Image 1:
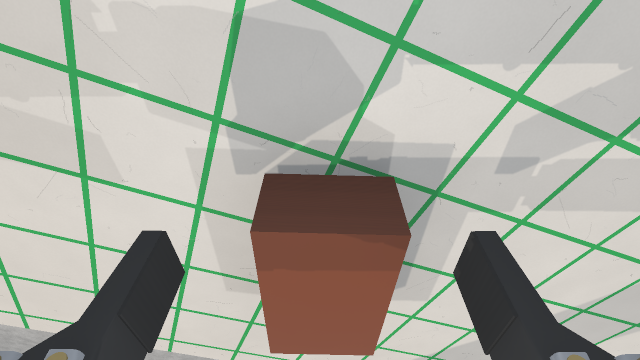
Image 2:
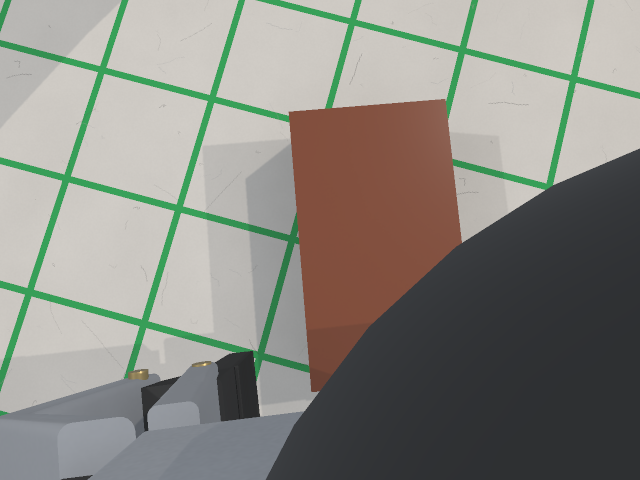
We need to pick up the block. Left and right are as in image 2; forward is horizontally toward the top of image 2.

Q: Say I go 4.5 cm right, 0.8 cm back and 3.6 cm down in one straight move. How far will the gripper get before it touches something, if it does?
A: About 2.4 cm
